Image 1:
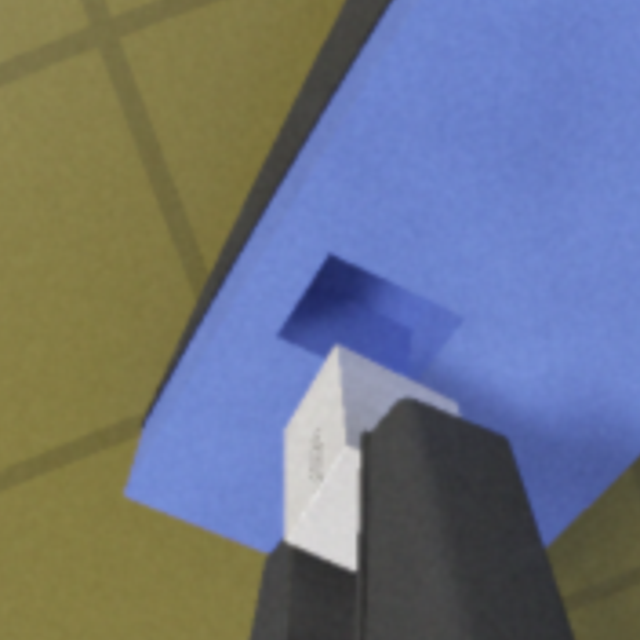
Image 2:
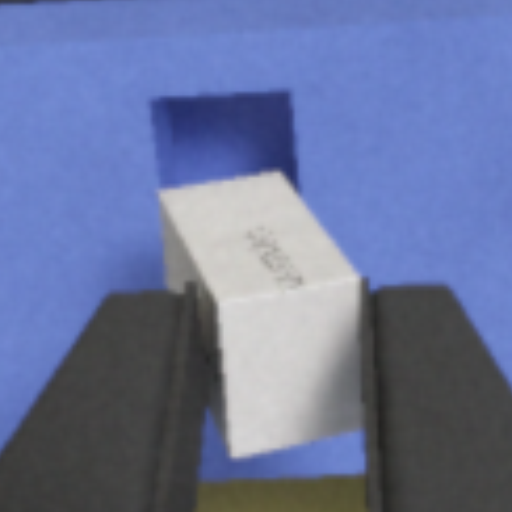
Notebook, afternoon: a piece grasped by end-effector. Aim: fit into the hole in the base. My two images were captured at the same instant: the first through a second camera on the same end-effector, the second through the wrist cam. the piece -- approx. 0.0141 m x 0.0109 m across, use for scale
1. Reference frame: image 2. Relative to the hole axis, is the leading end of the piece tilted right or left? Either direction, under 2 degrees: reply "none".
left
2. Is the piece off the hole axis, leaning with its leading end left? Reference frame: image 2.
yes
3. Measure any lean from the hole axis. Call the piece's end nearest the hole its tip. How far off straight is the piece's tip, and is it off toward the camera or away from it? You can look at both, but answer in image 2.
4.4°, away from the camera
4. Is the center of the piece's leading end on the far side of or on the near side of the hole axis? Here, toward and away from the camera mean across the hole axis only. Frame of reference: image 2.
far side
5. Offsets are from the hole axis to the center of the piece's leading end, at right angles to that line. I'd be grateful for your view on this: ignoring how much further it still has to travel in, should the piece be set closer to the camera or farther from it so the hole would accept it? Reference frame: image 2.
closer
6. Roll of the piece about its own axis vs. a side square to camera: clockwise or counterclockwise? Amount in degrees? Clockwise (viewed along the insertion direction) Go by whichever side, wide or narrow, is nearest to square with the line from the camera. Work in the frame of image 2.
clockwise, 22.9 degrees
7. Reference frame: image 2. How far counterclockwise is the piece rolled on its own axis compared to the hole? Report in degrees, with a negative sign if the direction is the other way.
-1.9
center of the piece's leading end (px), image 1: [370, 415]
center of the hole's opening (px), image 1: [369, 327]
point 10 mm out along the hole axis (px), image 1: [361, 388]
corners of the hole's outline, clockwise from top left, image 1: [329, 252], [466, 318], [405, 395], [275, 336]
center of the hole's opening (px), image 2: [227, 174]
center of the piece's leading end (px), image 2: [224, 253]
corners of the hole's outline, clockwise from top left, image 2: [148, 98], [291, 89], [304, 246], [168, 253]
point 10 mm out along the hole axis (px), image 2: [221, 220]
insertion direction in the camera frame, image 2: [-0.02, -0.28, 0.96]
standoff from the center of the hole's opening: 13.8 mm
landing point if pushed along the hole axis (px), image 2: [233, 186]
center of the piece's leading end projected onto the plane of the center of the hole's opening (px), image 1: [381, 329]
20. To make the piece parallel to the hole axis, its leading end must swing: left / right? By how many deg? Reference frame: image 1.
right, 6.6 degrees
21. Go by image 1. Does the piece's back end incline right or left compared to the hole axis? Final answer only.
right
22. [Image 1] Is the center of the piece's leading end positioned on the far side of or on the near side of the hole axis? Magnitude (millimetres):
far side, 0.1 mm
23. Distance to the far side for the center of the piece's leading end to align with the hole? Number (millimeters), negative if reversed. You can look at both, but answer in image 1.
-0.1
